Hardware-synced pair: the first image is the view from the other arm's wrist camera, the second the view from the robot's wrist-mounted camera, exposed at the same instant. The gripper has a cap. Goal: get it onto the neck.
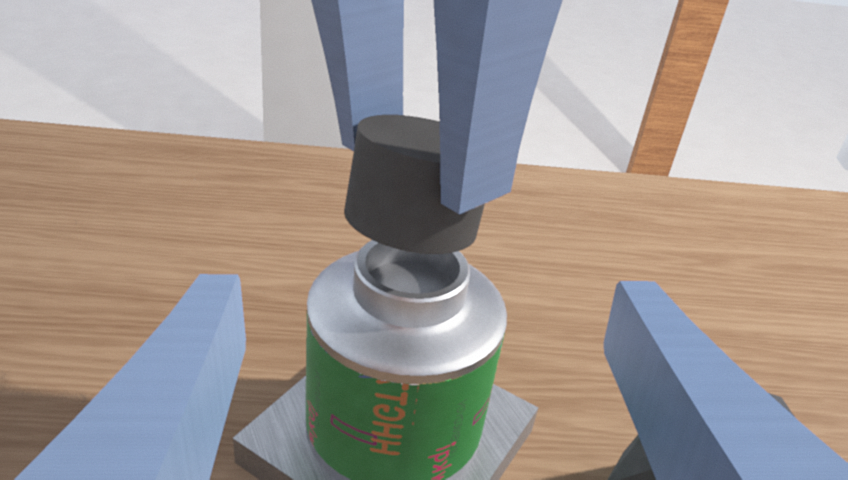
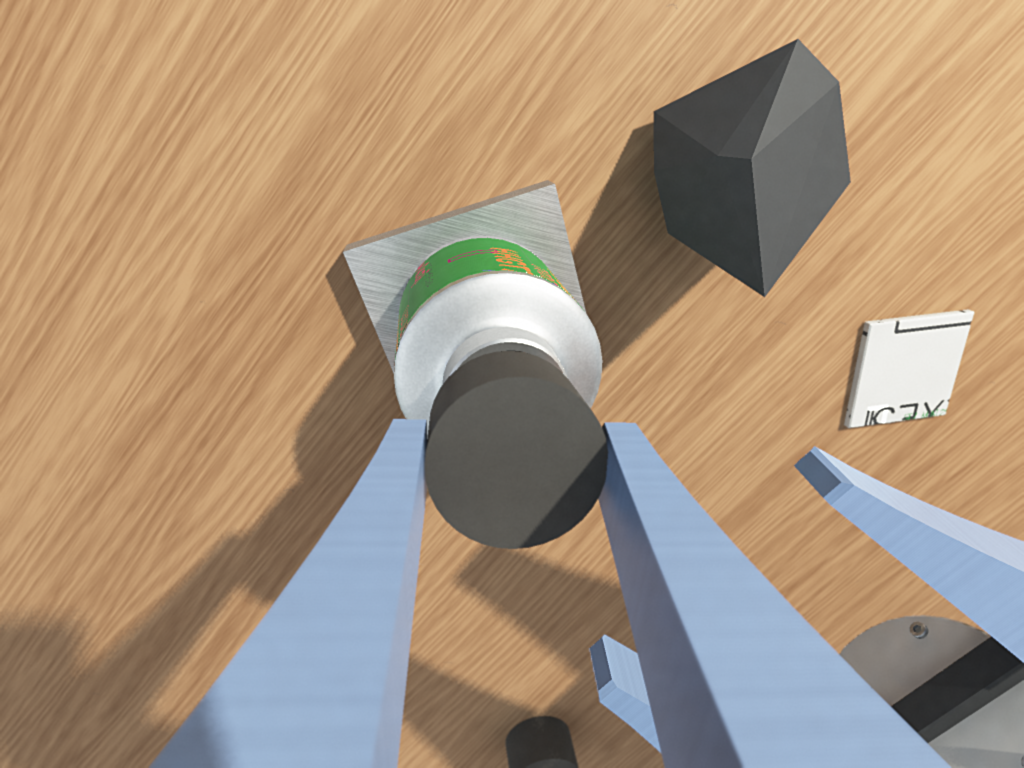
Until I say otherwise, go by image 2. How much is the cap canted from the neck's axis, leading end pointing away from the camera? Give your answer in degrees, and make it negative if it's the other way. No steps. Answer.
+9.8

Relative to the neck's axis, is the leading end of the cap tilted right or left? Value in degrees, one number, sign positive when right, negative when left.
+0.1
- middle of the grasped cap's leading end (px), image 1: x=410, y=222
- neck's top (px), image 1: x=412, y=263
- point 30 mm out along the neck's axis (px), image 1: x=424, y=168
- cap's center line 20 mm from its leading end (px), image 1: x=425, y=152
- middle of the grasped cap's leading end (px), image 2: x=506, y=426
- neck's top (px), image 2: x=507, y=399
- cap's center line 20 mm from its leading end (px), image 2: x=515, y=458
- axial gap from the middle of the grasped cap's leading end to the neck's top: 13 mm
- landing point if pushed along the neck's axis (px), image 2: x=499, y=402
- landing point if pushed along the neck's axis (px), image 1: x=406, y=260

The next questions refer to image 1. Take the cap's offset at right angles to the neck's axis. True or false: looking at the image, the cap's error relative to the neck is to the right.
False

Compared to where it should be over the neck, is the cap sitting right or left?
left

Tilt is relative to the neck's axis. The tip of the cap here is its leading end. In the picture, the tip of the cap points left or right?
left

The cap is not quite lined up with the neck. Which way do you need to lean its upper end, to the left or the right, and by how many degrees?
To the left, 5.0°
